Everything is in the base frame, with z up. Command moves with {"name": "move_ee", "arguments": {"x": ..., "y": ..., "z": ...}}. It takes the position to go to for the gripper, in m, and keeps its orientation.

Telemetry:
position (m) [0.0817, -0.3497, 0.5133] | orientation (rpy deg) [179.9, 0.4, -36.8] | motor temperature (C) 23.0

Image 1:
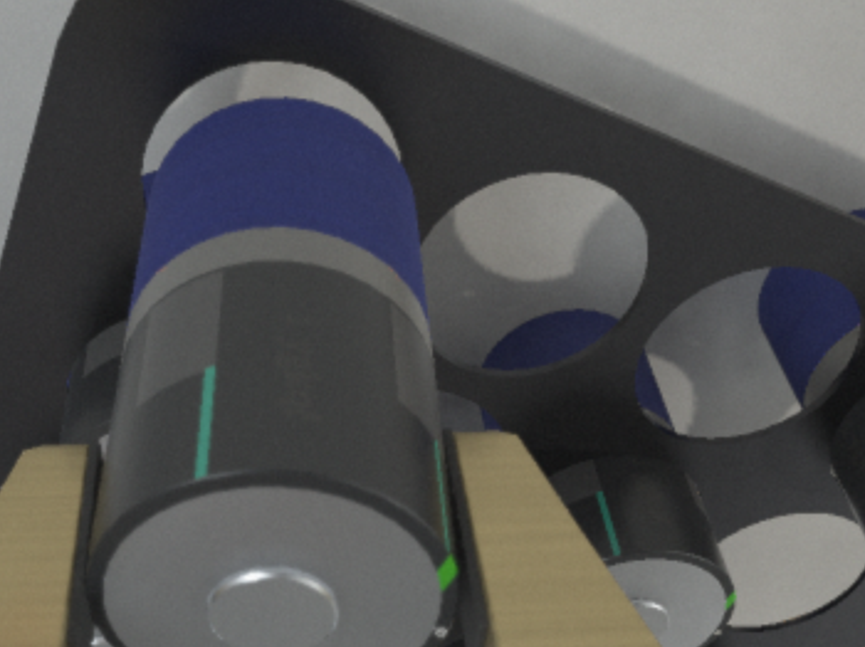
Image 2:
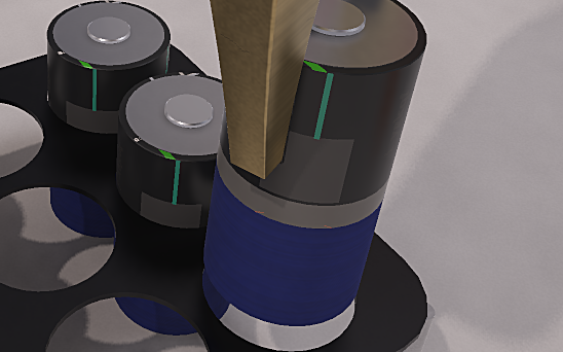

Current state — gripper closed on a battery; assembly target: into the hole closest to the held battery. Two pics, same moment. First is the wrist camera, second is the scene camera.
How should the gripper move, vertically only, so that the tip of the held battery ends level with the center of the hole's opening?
{"name": "move_ee", "arguments": {"x": 0.0817, "y": -0.3497, "z": 0.5056}}
